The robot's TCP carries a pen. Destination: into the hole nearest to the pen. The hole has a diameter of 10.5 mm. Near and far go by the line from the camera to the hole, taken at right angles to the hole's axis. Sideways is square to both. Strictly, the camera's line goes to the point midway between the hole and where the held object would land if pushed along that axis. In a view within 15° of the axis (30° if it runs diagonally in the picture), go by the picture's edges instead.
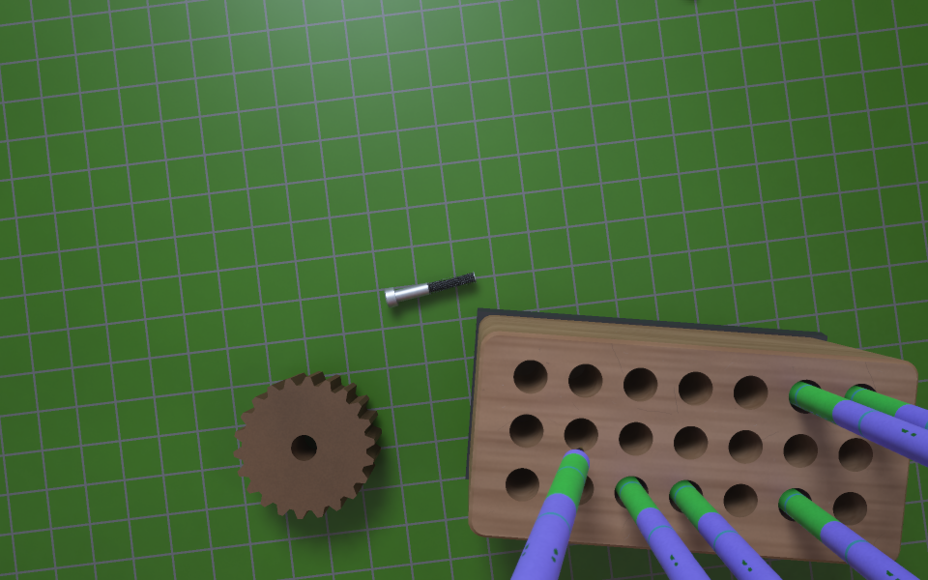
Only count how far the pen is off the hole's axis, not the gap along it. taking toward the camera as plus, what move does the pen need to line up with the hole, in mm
+3.2 mm
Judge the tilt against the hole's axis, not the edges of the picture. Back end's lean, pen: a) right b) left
b
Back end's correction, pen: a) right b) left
a
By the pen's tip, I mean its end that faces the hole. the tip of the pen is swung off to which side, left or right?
right
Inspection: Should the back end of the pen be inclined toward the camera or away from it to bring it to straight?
The back end should be inclined 8° away from the camera.
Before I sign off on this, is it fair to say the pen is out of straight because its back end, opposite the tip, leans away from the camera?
No
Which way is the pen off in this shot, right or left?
It's off to the left.
